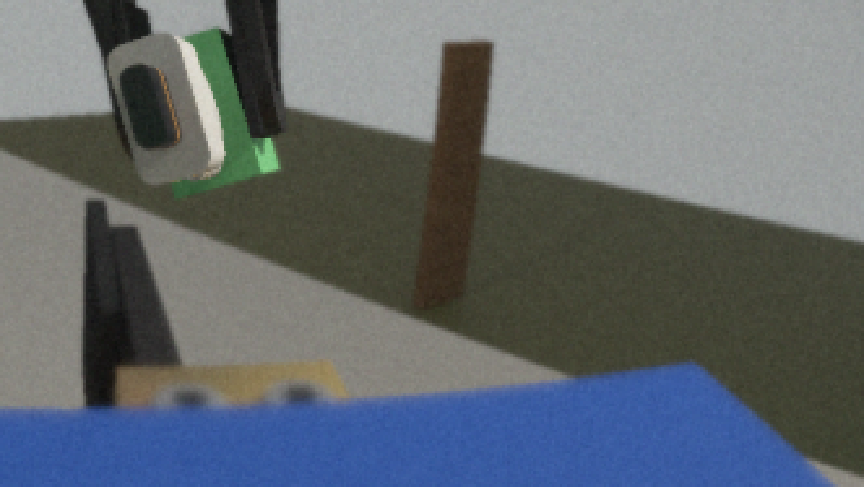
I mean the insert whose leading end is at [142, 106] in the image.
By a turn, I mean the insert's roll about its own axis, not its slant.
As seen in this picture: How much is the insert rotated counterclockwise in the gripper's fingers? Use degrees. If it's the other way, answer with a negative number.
6
